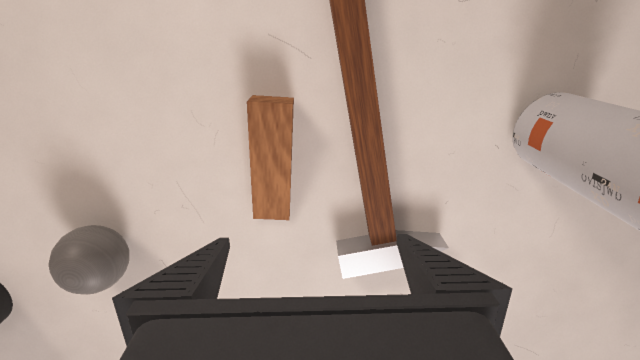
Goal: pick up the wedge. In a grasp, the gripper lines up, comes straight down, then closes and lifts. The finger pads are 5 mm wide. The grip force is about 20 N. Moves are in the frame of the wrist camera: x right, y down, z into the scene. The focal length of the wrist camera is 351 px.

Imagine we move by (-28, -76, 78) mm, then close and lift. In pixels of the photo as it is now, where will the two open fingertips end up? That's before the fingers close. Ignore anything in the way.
(218, 108) and (330, 107)

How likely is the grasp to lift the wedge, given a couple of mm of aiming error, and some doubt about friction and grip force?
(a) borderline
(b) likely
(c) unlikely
b
